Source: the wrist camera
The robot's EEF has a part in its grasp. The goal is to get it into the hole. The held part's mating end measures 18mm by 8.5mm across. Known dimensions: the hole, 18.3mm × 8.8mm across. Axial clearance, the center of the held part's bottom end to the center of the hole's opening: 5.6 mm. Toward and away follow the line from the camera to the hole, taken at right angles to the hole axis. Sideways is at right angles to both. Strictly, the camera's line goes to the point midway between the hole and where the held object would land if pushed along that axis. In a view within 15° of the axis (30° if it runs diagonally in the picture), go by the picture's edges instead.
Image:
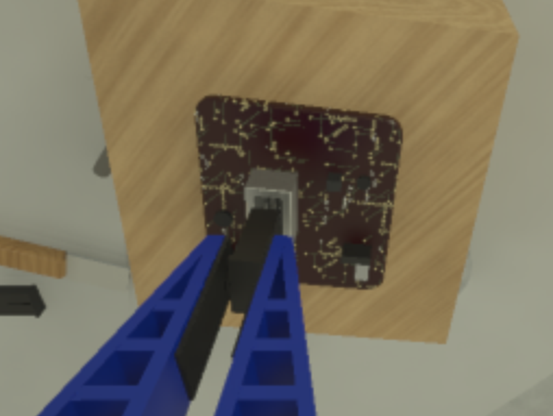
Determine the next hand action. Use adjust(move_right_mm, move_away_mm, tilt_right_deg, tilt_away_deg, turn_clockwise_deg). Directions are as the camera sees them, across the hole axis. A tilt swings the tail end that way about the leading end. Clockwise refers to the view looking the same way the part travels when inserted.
adjust(-0.1, 0.0, 0, 0, 0)

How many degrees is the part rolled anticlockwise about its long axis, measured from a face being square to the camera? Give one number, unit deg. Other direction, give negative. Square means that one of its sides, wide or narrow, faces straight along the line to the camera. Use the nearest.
15

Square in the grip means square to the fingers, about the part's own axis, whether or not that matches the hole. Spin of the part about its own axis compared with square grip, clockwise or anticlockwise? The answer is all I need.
clockwise
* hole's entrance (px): [268, 221]
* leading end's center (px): [265, 231]
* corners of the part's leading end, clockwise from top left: [250, 206], [279, 209], [279, 255], [252, 253]
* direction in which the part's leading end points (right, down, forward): [-0.02, -0.57, 0.82]
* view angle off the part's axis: 39°
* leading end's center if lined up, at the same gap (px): [265, 231]
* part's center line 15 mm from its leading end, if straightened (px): [254, 263]
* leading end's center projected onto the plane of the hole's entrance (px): [269, 221]
